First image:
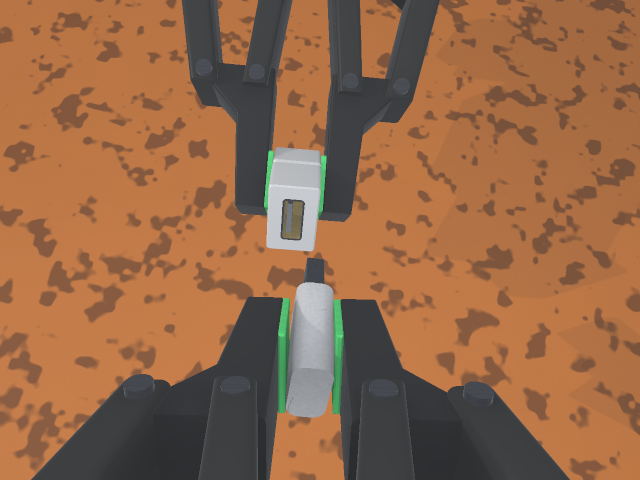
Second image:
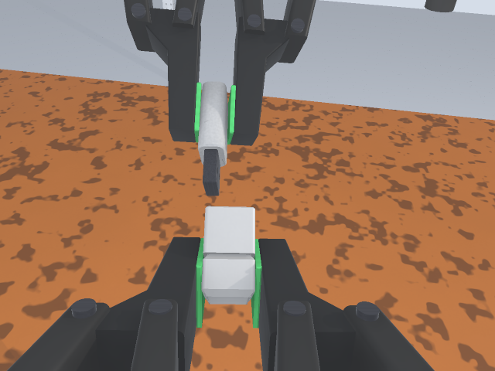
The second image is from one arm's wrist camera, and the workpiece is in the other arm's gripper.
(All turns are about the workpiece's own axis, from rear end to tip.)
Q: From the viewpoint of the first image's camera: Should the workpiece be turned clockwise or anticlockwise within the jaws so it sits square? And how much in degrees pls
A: 7 deg anticlockwise
